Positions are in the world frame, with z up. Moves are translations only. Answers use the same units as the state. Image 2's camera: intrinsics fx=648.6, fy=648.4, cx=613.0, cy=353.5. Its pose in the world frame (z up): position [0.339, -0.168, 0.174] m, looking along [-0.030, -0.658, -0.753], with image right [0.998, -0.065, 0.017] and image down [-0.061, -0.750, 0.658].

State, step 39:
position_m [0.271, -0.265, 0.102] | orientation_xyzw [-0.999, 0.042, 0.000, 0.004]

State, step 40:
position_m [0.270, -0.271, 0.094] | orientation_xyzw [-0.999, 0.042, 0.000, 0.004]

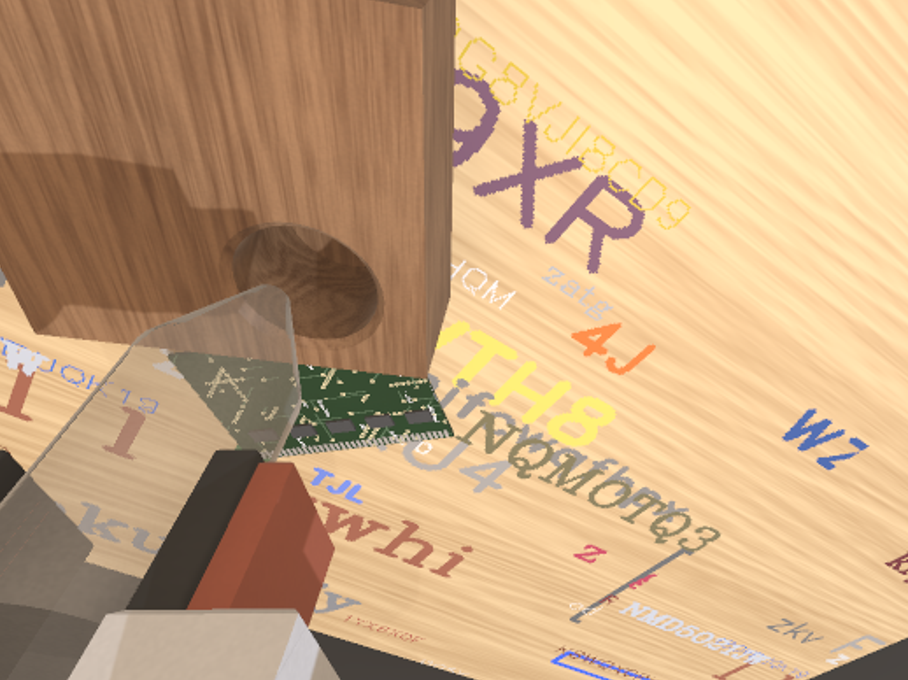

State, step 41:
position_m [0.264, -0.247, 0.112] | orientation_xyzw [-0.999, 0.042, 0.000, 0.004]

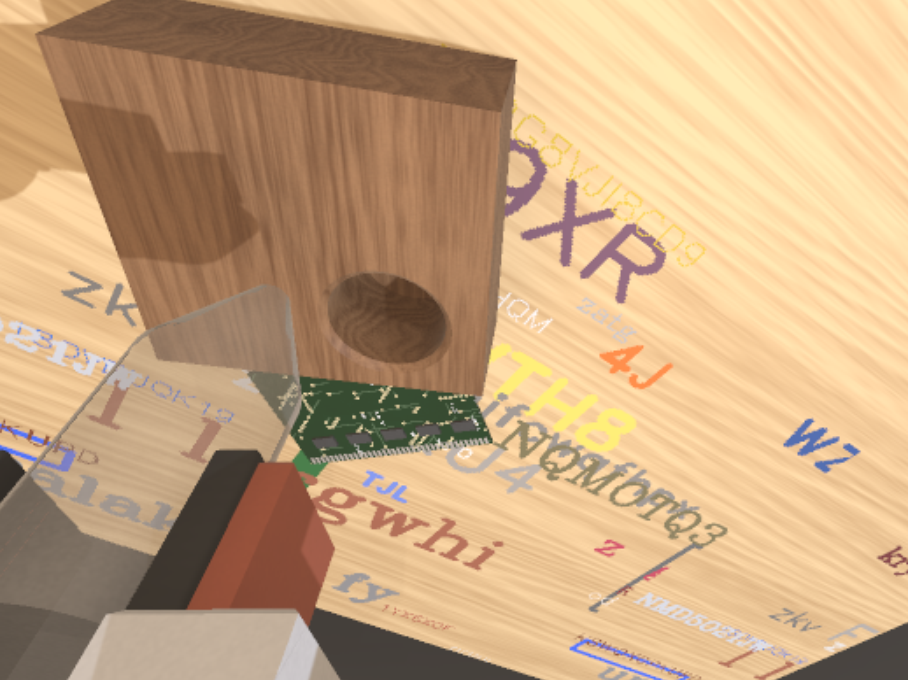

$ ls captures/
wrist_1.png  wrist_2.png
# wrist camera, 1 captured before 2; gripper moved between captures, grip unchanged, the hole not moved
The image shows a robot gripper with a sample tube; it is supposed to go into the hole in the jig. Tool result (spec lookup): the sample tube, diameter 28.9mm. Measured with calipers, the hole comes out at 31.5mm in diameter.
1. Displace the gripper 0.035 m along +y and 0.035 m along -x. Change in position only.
[-0.035, 0.035, 0.000]
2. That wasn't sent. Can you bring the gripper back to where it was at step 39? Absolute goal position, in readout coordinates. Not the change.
[0.271, -0.265, 0.102]
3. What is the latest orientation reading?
[-0.999, 0.042, 0.000, 0.004]
